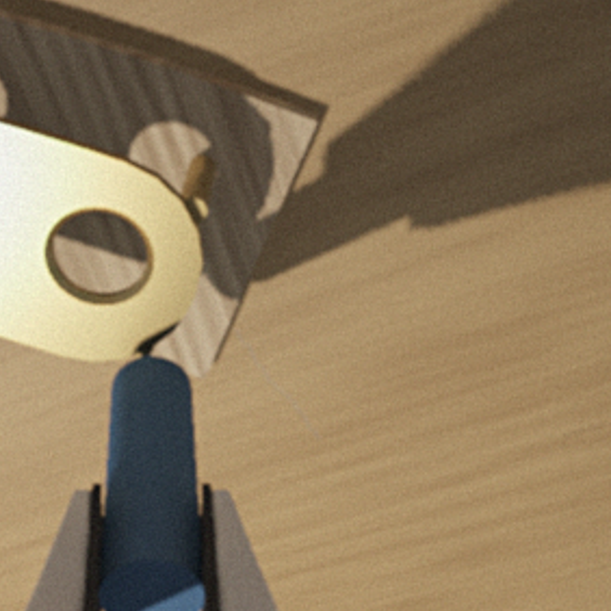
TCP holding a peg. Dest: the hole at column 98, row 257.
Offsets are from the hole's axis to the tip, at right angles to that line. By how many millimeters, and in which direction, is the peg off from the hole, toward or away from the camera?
19.6 mm away from the camera
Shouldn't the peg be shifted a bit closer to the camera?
Yes
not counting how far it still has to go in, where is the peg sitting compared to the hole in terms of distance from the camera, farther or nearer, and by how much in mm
farther, 19.6 mm
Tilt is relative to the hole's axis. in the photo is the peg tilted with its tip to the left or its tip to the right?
left
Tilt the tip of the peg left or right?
Right
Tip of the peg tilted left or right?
Left
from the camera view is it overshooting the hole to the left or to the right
to the right
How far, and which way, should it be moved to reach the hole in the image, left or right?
15.4 mm left
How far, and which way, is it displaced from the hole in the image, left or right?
15.4 mm right
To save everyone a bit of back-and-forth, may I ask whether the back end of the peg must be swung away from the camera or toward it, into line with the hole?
Away
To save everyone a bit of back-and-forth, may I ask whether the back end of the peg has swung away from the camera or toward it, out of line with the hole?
Toward
